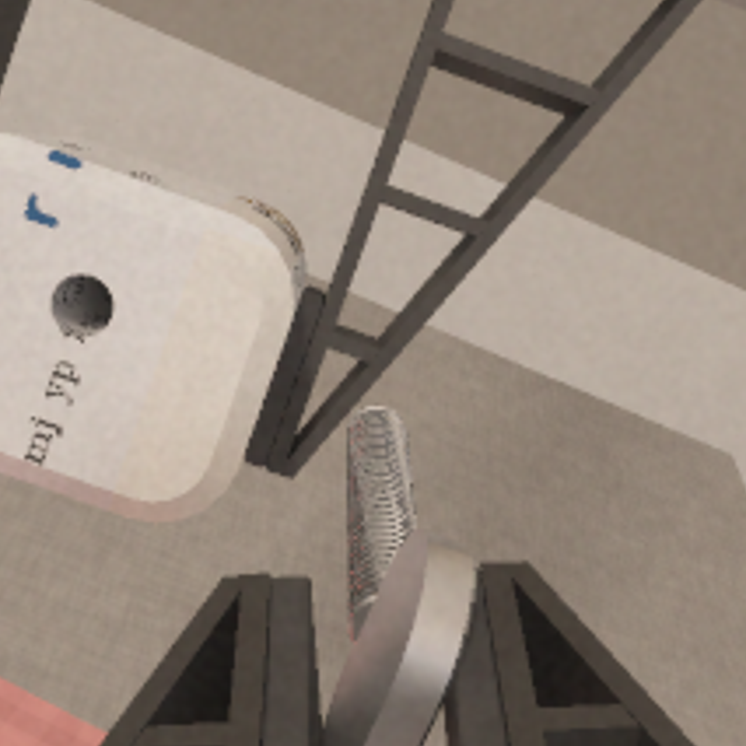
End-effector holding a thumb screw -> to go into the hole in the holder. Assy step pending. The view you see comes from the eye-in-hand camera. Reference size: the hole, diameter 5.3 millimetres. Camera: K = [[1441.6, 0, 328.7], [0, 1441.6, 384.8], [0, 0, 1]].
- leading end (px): [376, 431]
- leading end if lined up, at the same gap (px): [78, 307]
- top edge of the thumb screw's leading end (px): [377, 404]
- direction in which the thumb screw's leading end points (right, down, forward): [0.01, -0.35, 0.94]
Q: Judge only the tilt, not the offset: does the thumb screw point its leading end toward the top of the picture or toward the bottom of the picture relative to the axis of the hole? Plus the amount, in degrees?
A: up, 11 degrees
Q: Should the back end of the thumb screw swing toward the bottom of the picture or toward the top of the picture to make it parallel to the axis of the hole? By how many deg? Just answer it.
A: up, 11 degrees
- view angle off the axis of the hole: 12 degrees
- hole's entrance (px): [82, 305]
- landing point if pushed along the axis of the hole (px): [376, 427]
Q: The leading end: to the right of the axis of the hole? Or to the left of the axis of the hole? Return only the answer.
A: right
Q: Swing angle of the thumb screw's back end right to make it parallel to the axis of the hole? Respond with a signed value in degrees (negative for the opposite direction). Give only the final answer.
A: 0
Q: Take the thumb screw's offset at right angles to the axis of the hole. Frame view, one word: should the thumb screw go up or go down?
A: up
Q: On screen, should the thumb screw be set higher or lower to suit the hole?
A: higher
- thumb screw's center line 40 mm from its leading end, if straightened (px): [388, 571]
